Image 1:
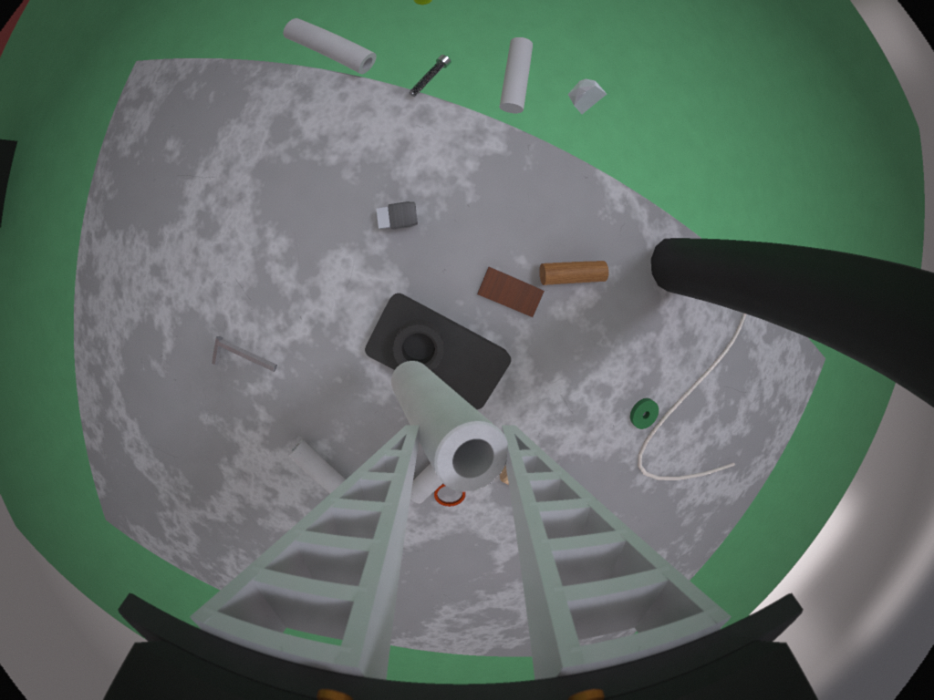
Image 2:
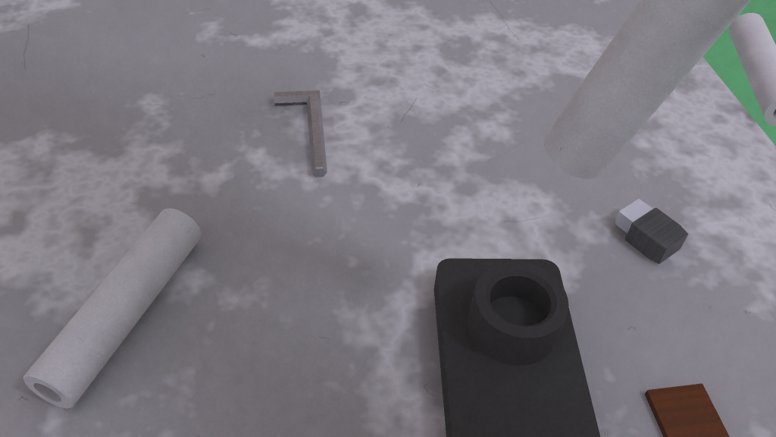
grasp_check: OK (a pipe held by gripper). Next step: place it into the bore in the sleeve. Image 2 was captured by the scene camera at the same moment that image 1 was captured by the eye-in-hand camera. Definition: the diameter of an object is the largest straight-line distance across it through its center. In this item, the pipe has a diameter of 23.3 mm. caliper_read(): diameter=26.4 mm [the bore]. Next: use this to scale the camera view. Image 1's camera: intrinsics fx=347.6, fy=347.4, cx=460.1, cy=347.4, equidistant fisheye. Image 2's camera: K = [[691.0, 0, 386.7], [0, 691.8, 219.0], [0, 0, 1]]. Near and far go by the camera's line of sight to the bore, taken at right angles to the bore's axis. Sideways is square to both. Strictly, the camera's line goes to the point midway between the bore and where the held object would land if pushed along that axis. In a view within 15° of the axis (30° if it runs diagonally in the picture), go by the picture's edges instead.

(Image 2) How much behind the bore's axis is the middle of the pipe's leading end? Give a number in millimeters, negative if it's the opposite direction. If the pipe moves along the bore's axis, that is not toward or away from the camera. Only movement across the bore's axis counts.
+3.8

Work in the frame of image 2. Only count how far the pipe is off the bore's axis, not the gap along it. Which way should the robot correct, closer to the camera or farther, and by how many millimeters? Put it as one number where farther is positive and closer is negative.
-3.8 mm

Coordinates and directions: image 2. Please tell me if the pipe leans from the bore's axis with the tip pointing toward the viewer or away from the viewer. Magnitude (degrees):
away, 3°

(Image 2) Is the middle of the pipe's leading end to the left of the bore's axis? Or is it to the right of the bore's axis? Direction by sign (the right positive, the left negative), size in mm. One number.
+2.9

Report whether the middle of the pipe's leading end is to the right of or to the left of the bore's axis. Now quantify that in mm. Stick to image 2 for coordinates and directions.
right, 2.9 mm

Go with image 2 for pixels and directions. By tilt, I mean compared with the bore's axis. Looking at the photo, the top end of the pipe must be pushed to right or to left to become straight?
left
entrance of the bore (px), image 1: (418, 349)
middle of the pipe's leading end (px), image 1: (411, 381)
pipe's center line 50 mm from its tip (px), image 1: (432, 407)
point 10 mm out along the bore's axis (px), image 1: (417, 353)
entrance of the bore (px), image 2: (521, 297)
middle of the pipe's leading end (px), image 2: (575, 151)
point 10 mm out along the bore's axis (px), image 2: (525, 283)
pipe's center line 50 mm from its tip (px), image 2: (659, 43)
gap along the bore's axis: 80.8 mm
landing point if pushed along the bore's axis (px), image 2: (529, 292)
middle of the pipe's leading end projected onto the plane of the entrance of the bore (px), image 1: (417, 344)

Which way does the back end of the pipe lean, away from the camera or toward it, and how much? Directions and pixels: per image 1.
Toward the camera, 10 degrees.

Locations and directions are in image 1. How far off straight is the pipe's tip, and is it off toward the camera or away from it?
10°, away from the camera

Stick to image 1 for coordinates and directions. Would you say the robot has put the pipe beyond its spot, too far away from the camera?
No
